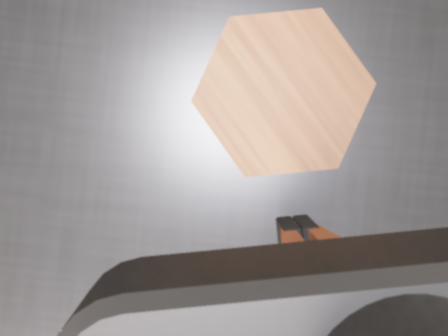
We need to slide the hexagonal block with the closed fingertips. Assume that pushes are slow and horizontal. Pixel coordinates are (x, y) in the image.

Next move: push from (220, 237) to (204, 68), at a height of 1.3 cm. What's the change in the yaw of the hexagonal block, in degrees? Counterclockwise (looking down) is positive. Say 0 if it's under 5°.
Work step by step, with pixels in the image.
In the image, it goes mostly up.
The center of mass is at (281, 93).
The push's line passes left of the center of mass.
Pushing up, left of the center of mass, turns it clockwise.
Answer: -24
